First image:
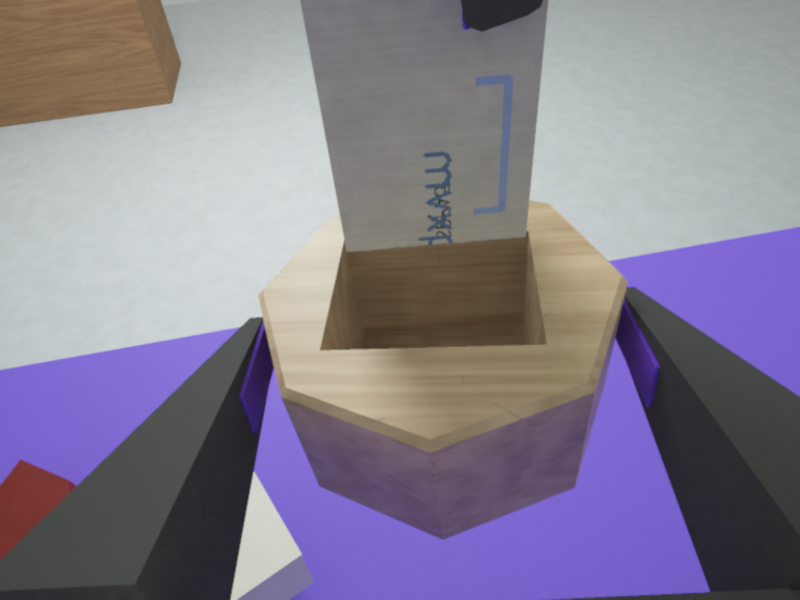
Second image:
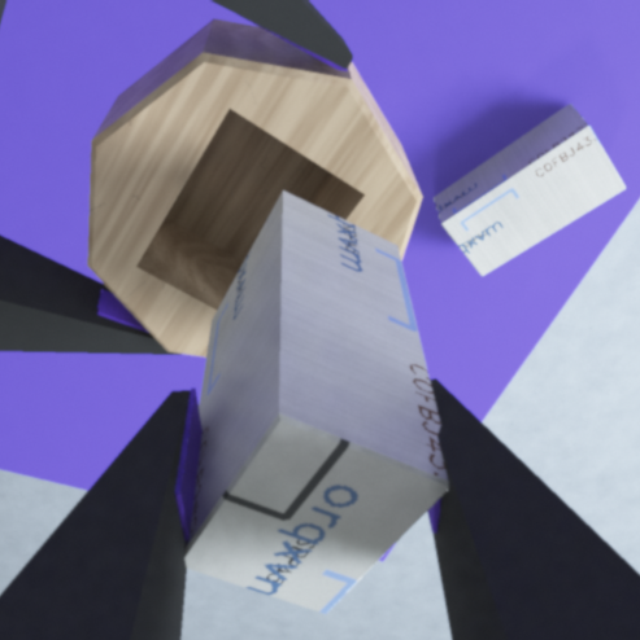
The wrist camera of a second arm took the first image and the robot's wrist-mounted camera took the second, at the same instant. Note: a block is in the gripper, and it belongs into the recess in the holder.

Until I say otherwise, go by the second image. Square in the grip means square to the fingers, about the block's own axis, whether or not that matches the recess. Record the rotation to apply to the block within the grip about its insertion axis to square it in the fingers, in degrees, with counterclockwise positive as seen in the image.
+31°
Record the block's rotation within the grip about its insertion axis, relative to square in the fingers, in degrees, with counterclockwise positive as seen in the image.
-31°
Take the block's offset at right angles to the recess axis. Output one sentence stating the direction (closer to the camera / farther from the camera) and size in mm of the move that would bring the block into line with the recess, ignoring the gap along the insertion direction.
Move it 8 mm closer to the camera.
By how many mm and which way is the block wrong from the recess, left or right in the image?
13 mm right
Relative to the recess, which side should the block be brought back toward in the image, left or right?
Left
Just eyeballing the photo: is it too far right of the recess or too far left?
It's too far right.
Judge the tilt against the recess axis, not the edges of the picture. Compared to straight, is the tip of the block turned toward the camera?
Yes
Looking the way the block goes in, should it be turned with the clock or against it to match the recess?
With it
